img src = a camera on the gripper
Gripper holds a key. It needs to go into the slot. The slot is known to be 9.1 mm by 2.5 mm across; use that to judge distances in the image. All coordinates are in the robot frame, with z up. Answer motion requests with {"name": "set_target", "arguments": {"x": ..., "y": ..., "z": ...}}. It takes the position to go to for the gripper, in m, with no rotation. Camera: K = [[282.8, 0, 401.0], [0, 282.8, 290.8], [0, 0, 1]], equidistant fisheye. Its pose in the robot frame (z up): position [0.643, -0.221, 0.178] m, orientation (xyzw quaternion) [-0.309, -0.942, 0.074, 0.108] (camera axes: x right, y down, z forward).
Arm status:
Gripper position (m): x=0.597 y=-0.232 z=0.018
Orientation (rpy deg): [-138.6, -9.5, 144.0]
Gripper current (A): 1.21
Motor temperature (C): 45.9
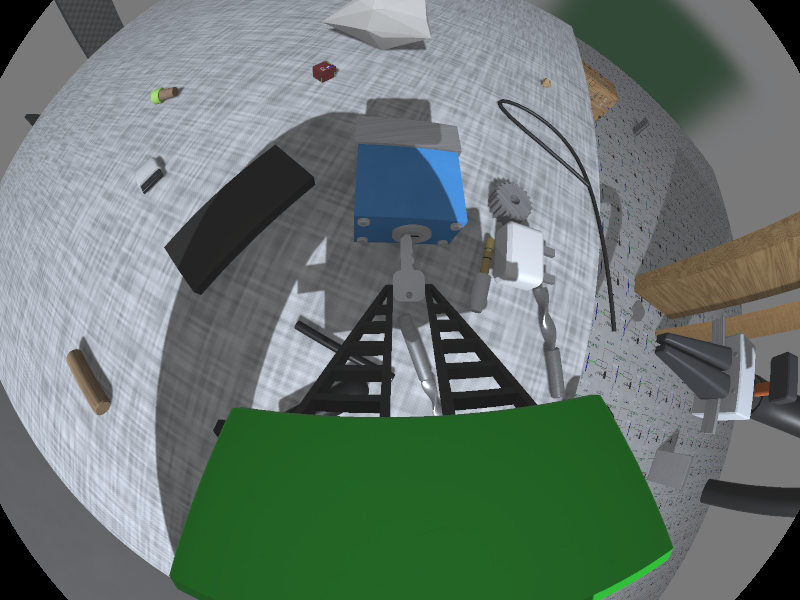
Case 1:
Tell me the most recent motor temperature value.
45.9 C
